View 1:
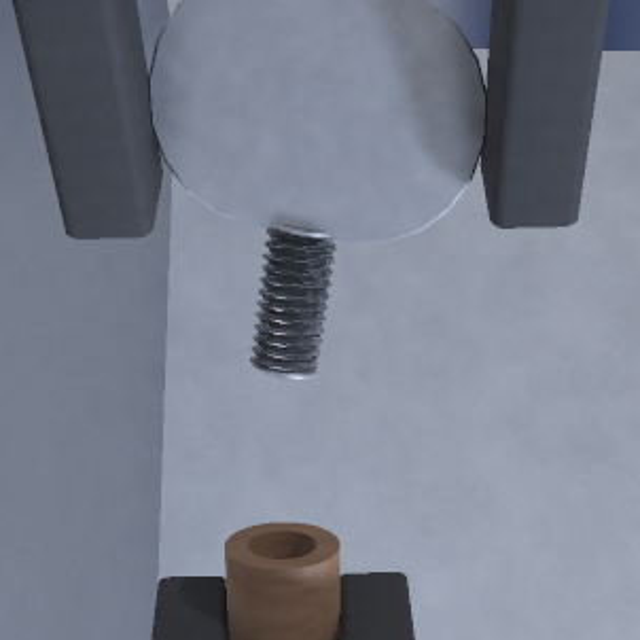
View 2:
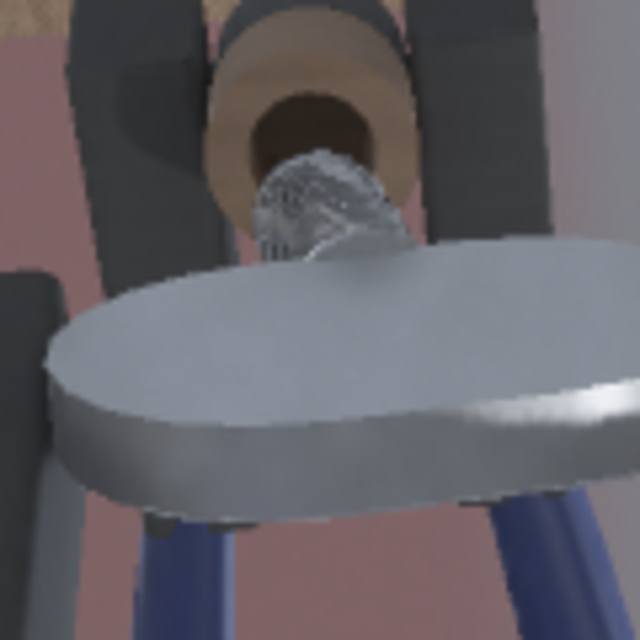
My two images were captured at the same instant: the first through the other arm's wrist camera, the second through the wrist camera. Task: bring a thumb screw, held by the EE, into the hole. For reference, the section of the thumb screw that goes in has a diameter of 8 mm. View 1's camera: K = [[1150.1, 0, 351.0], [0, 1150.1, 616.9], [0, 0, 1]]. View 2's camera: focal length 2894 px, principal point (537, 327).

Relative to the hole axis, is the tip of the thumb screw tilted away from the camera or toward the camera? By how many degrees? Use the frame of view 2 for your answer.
away, 0.7°
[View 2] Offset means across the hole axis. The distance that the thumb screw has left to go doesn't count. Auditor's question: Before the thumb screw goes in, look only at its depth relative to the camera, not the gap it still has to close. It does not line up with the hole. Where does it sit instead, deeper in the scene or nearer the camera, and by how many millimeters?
Nearer the camera, 2.1 mm
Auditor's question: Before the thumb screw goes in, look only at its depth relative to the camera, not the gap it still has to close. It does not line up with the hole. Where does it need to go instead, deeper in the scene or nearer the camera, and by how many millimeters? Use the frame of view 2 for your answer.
Deeper in the scene, 2.1 mm
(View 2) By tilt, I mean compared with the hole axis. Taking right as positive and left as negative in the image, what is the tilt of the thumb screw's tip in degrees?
-8.7°
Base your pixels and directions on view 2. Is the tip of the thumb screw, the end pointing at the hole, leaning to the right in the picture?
No
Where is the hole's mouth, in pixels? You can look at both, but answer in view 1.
(282, 544)
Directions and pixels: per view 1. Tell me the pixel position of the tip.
(283, 369)
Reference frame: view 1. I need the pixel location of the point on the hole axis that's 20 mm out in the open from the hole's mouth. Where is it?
(279, 381)
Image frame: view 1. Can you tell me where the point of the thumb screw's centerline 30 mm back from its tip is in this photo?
(322, 82)
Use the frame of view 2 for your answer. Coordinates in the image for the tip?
(318, 216)
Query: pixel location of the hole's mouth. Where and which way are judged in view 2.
(312, 154)
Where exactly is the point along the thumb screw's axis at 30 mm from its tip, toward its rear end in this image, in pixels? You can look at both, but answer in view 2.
(415, 387)
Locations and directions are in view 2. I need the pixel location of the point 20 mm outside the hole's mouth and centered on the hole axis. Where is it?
(313, 247)
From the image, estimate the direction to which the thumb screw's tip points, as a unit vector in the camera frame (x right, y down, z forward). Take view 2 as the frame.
[-0.23, -0.31, 0.92]
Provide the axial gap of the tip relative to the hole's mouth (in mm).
20.7 mm
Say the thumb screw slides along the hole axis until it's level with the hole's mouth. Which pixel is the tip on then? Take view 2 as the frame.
(316, 122)
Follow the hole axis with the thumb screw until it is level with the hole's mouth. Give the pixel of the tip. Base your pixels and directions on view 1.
(286, 537)
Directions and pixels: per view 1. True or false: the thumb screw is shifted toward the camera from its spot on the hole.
False
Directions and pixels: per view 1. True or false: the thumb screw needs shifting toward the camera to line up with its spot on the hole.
True
